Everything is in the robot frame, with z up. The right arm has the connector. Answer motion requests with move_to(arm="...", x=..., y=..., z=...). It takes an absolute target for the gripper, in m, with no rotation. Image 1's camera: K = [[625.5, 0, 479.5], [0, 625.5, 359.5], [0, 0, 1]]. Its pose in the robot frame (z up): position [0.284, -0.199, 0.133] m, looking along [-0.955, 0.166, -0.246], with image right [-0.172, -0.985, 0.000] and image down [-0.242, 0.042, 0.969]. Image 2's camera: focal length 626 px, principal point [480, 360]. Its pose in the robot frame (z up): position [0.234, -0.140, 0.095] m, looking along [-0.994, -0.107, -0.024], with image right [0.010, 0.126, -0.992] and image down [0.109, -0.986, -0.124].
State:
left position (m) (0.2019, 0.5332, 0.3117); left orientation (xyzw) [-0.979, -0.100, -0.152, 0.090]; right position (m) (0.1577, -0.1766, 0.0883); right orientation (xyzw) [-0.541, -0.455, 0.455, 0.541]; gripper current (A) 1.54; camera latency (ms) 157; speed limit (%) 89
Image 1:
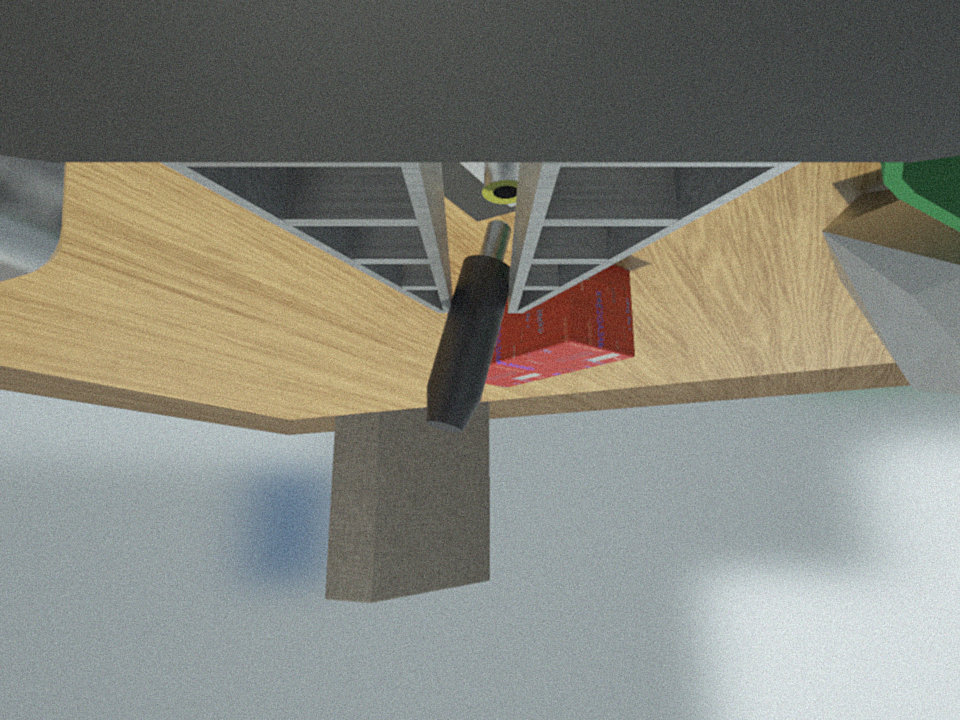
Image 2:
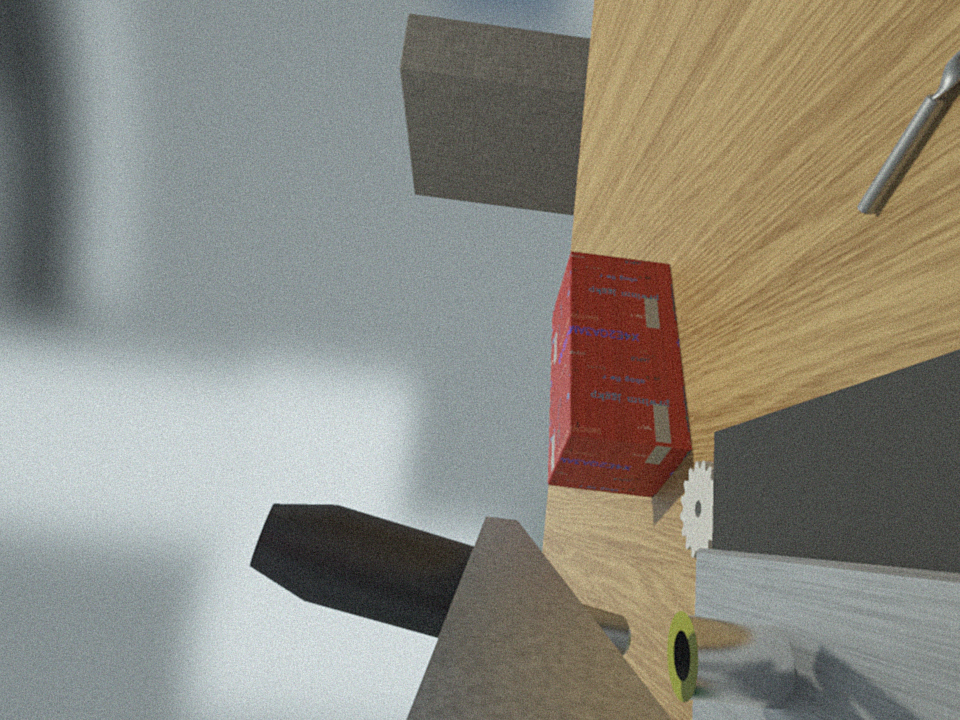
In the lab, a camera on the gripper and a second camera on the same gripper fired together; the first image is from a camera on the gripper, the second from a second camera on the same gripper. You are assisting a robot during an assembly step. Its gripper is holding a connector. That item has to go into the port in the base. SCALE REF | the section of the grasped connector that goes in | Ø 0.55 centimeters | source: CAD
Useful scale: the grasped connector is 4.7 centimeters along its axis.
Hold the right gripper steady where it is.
move_to(arm="right", x=0.1577, y=-0.1766, z=0.0883)

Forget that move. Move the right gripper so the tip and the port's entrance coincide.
move_to(arm="right", x=0.1575, y=-0.1779, z=0.0805)
